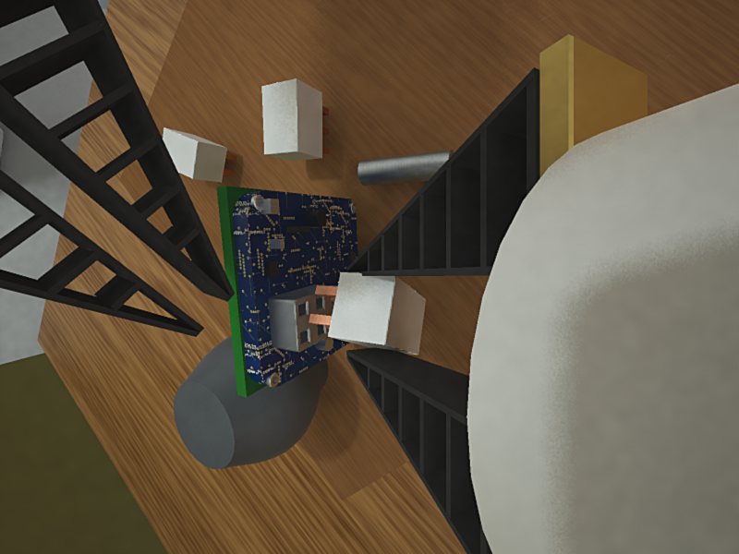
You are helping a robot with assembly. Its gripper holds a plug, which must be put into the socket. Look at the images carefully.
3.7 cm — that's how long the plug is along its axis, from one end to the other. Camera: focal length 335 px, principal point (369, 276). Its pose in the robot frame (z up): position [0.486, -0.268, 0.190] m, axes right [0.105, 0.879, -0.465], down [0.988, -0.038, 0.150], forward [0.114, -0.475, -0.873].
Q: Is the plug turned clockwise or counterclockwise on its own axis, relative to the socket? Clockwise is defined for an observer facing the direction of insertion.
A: Clockwise
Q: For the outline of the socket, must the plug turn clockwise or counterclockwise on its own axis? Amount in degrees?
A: 26° counterclockwise
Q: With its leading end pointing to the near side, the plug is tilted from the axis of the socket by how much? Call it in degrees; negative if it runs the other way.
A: 0
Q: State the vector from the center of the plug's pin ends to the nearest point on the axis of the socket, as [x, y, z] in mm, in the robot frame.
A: [3.1, -0.2, 0.1]
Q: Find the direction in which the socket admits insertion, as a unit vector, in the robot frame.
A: [-0.08, -1.00, 0.00]
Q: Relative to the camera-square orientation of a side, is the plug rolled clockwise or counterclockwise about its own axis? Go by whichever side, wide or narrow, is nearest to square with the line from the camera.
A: Clockwise
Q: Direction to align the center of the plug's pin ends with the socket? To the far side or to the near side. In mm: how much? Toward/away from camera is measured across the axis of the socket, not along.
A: 0.9 mm to the far side
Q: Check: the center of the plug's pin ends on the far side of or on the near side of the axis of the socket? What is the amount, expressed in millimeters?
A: 0.9 mm to the near side
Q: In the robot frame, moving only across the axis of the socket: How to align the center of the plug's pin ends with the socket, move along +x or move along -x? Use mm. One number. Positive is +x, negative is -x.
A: 3.1
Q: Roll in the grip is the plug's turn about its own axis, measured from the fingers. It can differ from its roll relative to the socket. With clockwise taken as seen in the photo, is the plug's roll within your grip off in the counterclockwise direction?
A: No
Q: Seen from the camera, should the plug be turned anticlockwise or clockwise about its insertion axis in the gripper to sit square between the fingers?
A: Anticlockwise
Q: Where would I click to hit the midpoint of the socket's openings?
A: (321, 316)
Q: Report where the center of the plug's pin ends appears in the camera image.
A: (330, 310)
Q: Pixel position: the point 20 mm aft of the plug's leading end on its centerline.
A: (370, 314)
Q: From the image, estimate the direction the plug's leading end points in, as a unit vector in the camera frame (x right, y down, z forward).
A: [-0.88, -0.04, 0.46]
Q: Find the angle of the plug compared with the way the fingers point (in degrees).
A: 36
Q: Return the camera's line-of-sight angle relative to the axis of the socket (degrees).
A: 55
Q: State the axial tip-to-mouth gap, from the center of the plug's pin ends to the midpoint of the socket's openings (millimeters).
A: 5.3
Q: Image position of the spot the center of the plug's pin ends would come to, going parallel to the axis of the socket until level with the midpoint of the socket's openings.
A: (320, 309)
